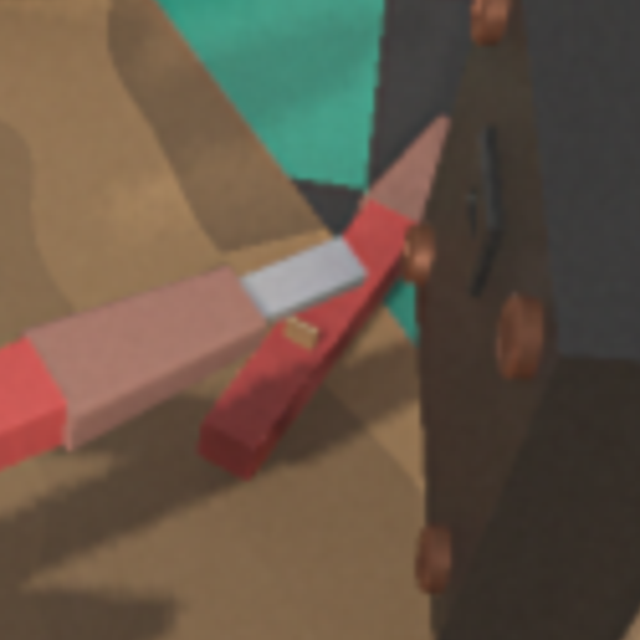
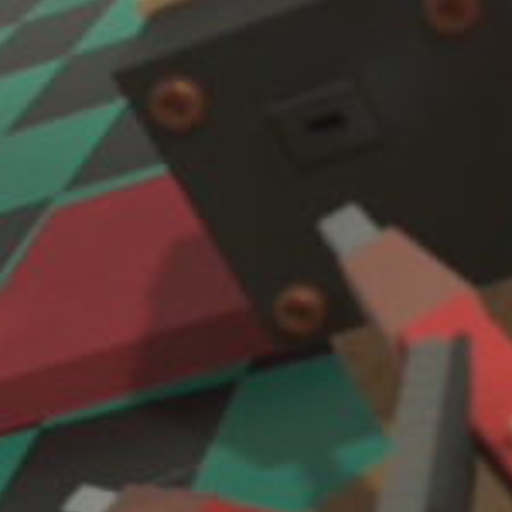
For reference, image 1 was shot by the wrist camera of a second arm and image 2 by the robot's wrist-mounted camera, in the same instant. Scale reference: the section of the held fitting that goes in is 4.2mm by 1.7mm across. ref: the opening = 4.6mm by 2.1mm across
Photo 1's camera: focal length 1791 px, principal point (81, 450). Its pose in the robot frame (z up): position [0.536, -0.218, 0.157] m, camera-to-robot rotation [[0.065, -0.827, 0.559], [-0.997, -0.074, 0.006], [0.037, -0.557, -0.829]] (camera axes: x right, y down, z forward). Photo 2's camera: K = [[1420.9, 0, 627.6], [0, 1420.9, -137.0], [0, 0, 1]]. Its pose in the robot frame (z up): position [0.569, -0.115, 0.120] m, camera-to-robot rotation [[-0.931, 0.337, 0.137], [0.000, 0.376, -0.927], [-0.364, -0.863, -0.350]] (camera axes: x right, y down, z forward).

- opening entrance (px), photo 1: (472, 211)
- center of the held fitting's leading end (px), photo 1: (352, 260)
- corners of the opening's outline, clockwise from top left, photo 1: (474, 179), (477, 224), (471, 243), (468, 198)
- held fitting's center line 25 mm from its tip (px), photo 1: (74, 378)
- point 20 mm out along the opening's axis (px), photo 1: (211, 192)
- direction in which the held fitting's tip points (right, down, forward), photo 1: [0.88, -0.39, 0.27]
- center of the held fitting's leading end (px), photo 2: (338, 220)
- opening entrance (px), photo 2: (325, 124)
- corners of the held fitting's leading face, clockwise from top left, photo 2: (317, 223), (353, 203), (359, 216), (323, 237)
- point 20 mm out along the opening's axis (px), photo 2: (283, 240)
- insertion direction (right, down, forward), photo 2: [0.00, -0.38, 0.93]
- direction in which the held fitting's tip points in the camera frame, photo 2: [-0.50, -0.16, 0.85]
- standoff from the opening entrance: 8.2 mm
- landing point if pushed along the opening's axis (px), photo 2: (352, 174)
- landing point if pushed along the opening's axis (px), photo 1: (454, 268)
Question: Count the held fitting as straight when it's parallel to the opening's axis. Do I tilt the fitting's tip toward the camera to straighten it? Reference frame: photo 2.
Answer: Yes.
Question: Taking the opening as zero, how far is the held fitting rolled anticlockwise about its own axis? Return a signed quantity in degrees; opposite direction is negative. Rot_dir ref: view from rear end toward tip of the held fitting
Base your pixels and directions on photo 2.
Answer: -5
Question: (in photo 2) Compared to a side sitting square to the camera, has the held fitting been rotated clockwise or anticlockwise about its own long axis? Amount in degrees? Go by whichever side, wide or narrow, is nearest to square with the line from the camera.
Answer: clockwise, 14°
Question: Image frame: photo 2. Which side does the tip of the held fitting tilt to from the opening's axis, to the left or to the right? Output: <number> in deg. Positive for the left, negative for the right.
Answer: 24
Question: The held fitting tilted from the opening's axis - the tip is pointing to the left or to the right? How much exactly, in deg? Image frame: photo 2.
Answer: left, 24°
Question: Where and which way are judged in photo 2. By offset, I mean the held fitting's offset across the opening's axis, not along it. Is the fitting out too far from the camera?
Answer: Yes
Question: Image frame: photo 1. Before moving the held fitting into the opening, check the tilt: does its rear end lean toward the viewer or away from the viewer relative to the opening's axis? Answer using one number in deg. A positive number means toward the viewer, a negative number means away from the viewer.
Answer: 21
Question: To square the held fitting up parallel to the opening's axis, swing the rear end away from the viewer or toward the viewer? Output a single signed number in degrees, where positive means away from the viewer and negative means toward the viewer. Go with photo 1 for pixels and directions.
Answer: 21
